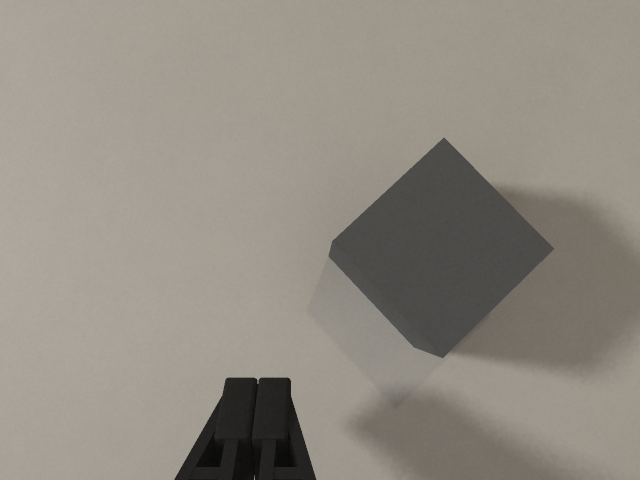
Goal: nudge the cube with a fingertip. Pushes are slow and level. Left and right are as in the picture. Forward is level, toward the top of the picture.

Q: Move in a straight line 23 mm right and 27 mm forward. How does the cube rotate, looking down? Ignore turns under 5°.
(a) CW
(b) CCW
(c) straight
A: a
